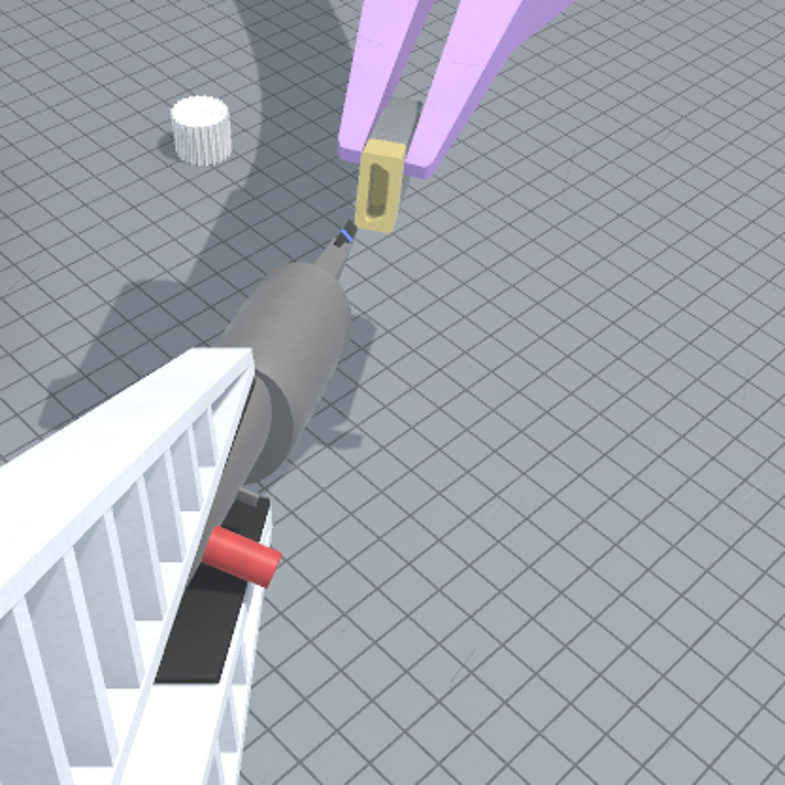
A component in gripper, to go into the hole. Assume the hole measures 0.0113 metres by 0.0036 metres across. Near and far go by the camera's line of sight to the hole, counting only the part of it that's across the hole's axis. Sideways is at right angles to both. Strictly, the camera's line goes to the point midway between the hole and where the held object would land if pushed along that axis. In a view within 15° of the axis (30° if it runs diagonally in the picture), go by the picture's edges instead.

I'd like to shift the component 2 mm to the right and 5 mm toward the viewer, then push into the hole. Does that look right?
Not yet. Tilt the component's back end 4° to the right and 4° toward the viewer, pivoting on its leading end. Turn it 14° anticlockwise, as seen from its back end. Then make that move, and guide it straight in.
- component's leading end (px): (346, 242)
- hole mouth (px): (377, 193)
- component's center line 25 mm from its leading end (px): (308, 306)
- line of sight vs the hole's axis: 22°
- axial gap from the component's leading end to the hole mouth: 16 mm
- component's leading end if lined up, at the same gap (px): (364, 224)
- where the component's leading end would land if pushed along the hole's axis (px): (360, 210)
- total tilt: 6°
